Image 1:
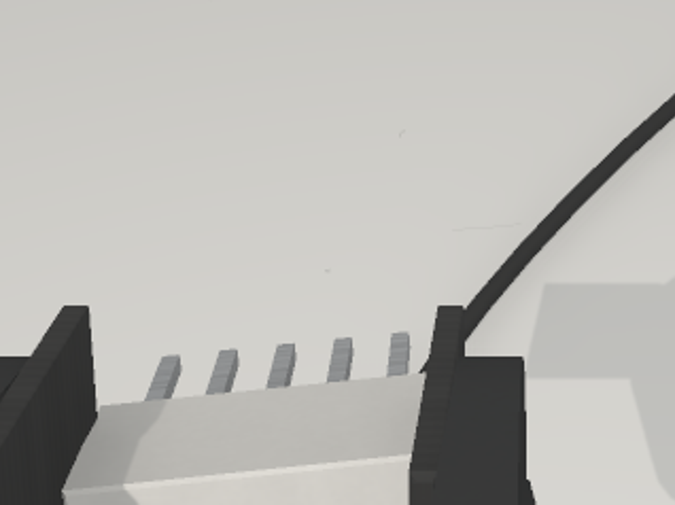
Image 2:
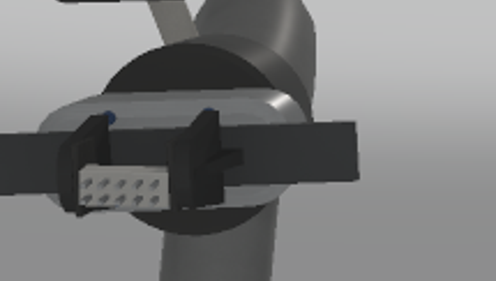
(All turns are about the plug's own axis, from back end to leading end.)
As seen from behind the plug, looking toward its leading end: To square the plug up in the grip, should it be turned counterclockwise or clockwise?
clockwise
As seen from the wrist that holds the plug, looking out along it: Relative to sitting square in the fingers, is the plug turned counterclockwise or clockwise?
counterclockwise
